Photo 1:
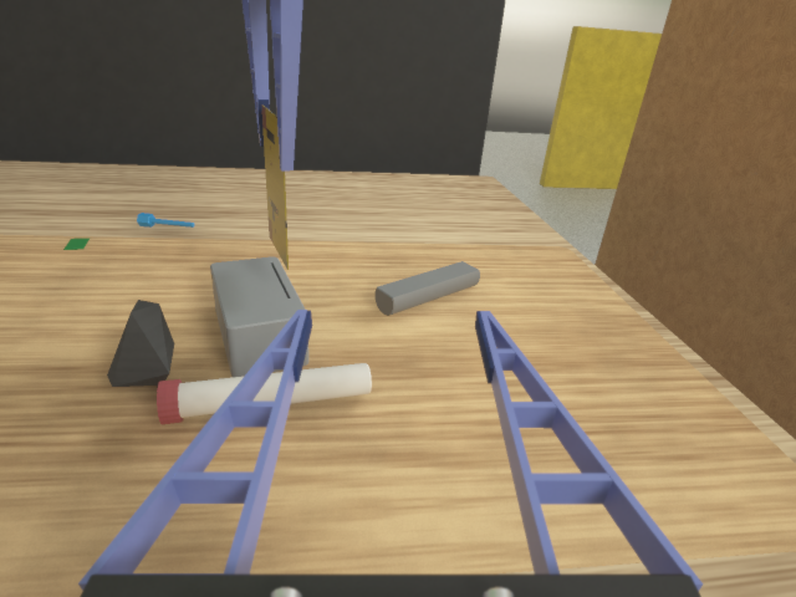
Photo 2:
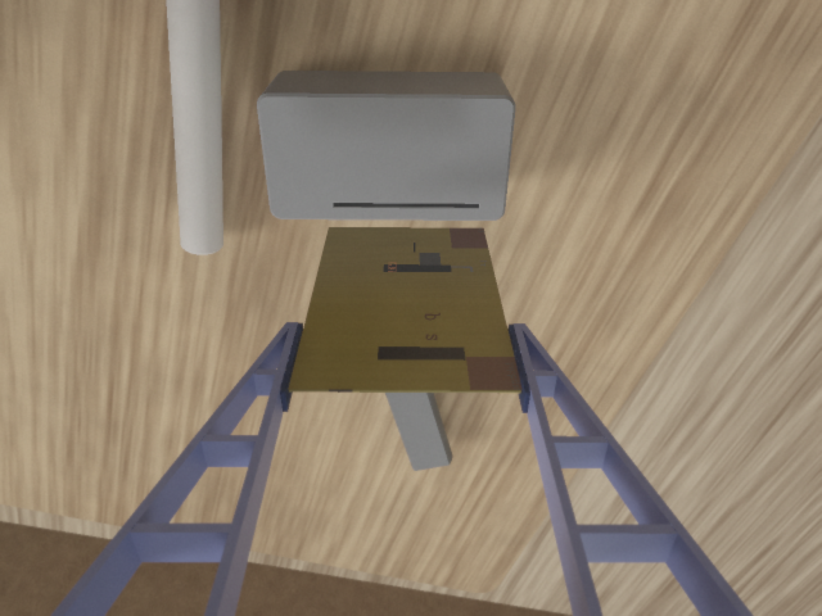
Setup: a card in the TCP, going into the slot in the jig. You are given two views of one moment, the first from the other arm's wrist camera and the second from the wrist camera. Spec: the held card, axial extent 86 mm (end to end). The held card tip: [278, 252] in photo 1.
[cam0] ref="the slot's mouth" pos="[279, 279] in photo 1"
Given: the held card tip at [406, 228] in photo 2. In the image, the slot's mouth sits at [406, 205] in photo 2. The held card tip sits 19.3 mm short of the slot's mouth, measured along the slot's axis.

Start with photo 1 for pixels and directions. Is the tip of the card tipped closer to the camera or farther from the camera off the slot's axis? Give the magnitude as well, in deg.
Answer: 0°
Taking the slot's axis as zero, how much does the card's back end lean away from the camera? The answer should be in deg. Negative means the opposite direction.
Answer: 0
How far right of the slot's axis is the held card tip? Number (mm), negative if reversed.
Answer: 0.1
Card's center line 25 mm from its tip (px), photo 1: [276, 215]
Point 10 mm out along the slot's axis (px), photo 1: [278, 265]
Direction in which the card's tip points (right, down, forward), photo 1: [-0.07, 0.87, 0.48]
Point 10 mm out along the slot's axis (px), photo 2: [406, 216]
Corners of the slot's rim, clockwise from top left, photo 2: [335, 203], [477, 204], [477, 208], [335, 207]
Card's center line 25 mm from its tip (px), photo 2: [406, 263]
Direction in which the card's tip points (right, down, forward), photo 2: [0.00, -0.55, 0.84]
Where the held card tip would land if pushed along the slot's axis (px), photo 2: [406, 205]
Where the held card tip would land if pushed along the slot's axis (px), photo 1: [279, 278]
